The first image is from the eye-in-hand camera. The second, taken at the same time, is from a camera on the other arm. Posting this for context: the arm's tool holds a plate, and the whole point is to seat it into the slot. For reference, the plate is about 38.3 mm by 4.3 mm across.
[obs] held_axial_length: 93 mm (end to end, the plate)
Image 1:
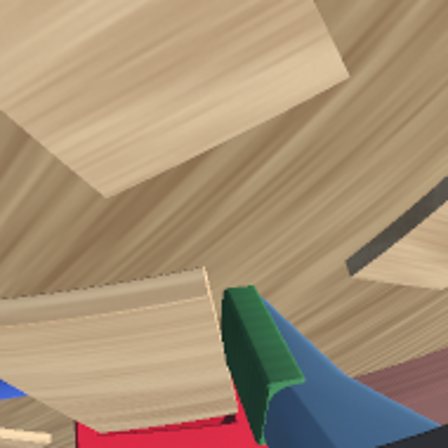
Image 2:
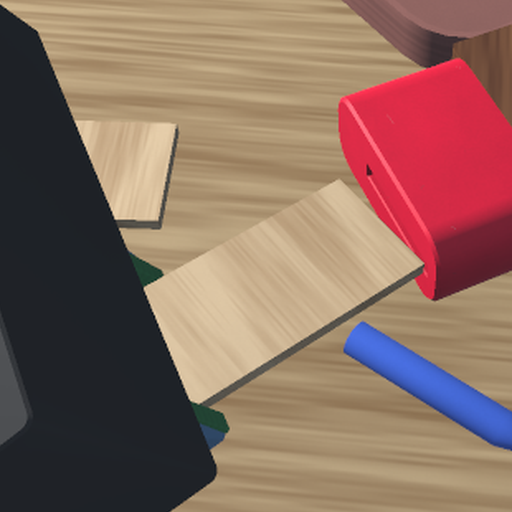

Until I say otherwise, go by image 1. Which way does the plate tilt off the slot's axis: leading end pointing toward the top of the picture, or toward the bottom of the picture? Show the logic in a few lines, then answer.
Leading end at (167, 417)
50 mm back along its center line: (129, 379)
If it were straight, that would be at (188, 356)
The difference has a component of 19.6 px toward the bottom of the picture
At about 4.61 px/mm, that's 19.6 / 4.61 = 4.3 mm
Its rear end leans asin(4.3 / 50) = 5° that way, so its leading end points toward the top of the picture
Answer: up
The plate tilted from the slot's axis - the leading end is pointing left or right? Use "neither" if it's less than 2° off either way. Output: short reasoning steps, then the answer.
Leading end at (167, 417)
50 mm back along its center line: (129, 379)
If it were straight, that would be at (188, 356)
The difference has a component of 59.4 px left
At about 5.11 px/mm, that's 59.4 / 5.11 = 11.6 mm
Its rear end leans asin(11.6 / 50) = 13° that way, so its leading end points right
Answer: right
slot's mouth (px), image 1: (166, 421)
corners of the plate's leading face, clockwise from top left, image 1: (99, 418), (235, 398), (238, 412), (100, 432)
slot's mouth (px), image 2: (396, 219)
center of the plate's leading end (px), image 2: (380, 224)
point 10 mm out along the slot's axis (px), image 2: (364, 230)
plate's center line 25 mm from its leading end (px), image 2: (310, 266)
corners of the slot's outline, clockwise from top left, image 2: (367, 165), (426, 265), (426, 275), (367, 176)
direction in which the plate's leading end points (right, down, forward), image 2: [0.78, -0.49, 0.40]
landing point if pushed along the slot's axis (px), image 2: (396, 218)
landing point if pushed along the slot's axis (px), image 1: (166, 421)
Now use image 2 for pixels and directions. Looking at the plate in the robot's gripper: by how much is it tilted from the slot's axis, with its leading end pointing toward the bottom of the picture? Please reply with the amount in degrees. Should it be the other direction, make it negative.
-9
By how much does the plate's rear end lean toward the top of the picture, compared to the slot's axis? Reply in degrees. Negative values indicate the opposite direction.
-9
